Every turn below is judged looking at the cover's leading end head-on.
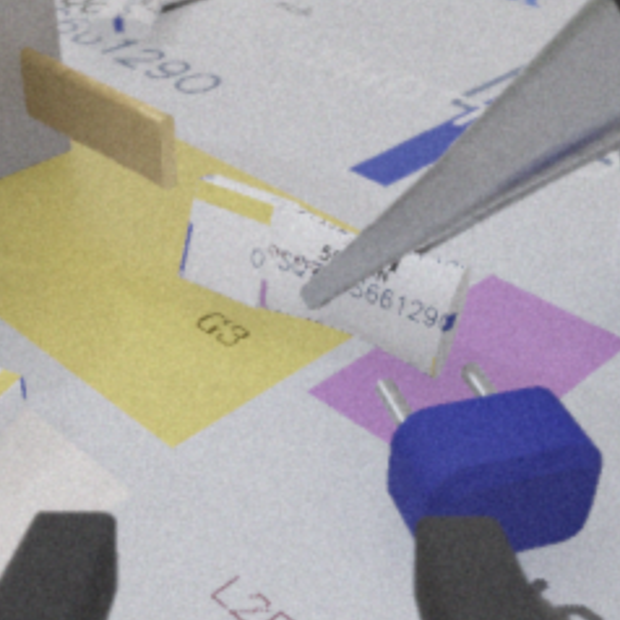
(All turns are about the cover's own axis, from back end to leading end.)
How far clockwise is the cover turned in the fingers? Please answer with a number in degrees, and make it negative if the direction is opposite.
-14
